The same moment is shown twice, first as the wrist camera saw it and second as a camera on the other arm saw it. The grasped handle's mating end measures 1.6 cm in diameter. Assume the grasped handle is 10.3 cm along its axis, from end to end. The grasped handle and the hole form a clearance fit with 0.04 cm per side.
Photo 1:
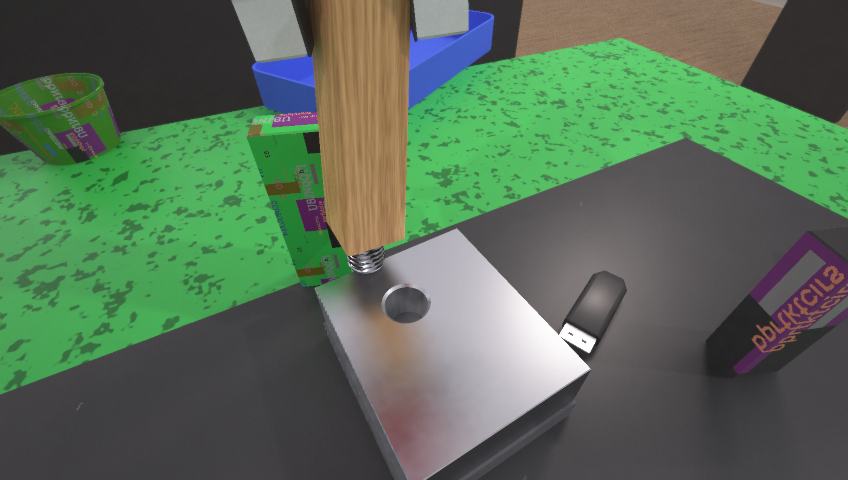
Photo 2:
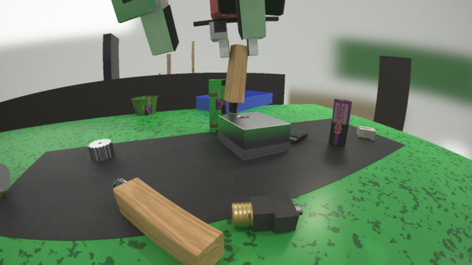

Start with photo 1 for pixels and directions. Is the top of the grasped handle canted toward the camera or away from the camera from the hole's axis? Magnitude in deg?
1° away
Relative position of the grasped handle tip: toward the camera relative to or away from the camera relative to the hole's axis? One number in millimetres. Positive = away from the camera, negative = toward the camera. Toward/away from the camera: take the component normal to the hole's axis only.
23.9
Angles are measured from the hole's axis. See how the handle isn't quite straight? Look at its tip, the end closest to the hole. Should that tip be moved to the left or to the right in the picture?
Right
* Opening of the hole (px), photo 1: (406, 302)
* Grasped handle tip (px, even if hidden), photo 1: (366, 260)
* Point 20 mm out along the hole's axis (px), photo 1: (403, 268)
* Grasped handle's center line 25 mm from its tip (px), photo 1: (364, 214)
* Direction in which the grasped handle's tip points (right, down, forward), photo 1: [-0.08, 0.74, 0.67]
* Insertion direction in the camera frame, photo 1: [0.01, 0.71, 0.70]
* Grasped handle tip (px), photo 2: (232, 113)
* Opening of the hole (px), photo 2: (243, 117)
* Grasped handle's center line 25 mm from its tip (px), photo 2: (234, 96)
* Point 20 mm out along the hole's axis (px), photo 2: (243, 103)
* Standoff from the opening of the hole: 0.9 mm
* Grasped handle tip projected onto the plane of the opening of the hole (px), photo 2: (232, 113)
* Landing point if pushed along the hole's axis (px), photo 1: (366, 262)
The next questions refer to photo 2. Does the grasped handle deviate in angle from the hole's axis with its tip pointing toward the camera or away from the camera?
Toward
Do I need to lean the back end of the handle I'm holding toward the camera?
Yes.
